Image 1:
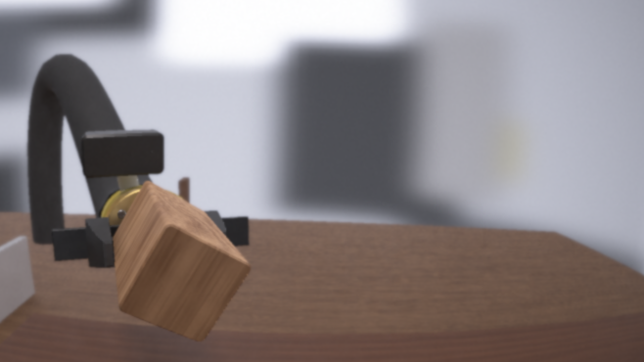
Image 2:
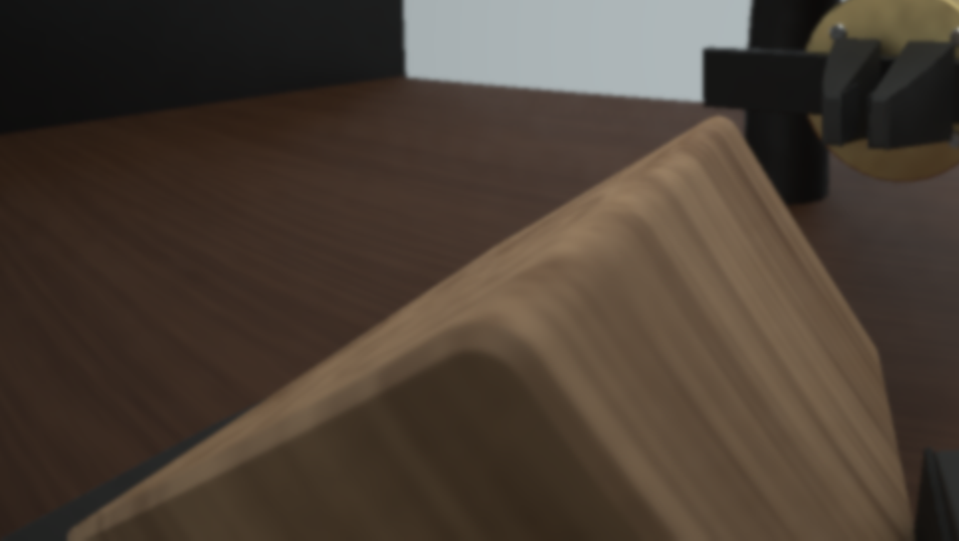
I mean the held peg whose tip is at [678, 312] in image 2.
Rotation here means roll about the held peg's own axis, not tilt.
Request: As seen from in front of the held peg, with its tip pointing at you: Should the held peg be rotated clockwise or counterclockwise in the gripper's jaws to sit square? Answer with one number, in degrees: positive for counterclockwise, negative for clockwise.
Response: 31.3
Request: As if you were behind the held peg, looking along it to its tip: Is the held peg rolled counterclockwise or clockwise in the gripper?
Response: Counterclockwise
